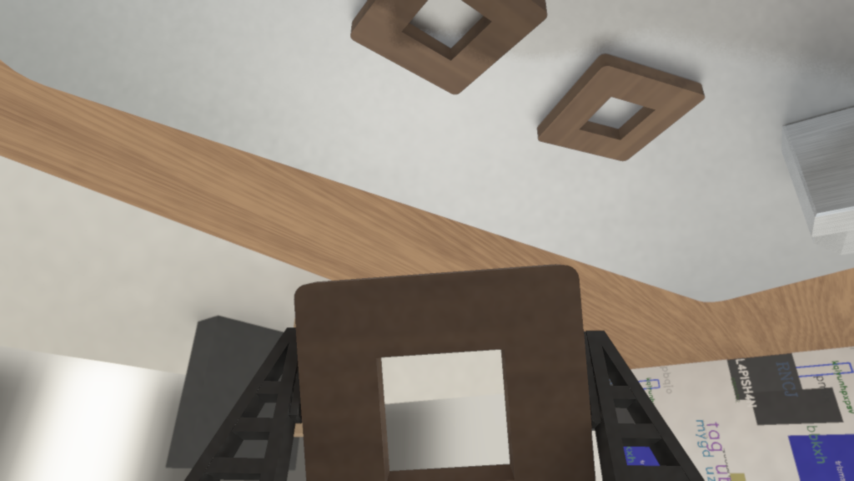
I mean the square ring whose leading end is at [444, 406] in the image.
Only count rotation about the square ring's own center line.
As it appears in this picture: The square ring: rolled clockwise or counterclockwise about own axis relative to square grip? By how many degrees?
5° counterclockwise

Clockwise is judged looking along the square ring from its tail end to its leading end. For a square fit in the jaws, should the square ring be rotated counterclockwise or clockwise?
Clockwise

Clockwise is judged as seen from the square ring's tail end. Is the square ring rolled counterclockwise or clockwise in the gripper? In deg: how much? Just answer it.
5° counterclockwise
